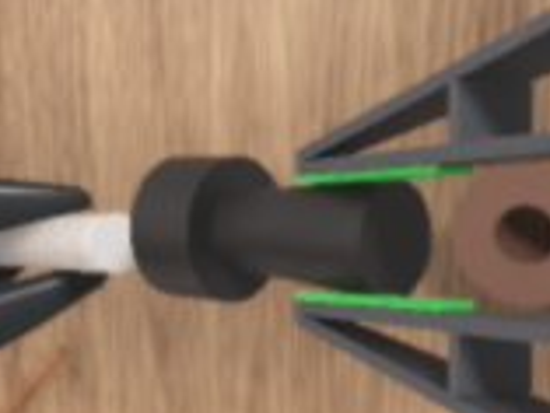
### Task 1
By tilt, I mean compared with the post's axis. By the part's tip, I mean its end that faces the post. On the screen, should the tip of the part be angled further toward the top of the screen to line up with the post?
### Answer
No
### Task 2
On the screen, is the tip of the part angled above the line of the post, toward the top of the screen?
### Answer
Yes
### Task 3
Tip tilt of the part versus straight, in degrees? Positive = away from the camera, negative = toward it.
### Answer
-20°
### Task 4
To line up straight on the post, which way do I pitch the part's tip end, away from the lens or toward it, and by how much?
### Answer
Away from the lens, 20°
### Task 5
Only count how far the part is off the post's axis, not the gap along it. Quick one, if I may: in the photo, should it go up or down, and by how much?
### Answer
Down, 2 mm
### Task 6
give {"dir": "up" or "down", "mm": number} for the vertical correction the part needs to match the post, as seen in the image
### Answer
{"dir": "down", "mm": 2}
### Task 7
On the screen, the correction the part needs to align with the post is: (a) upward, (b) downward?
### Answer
(b) downward
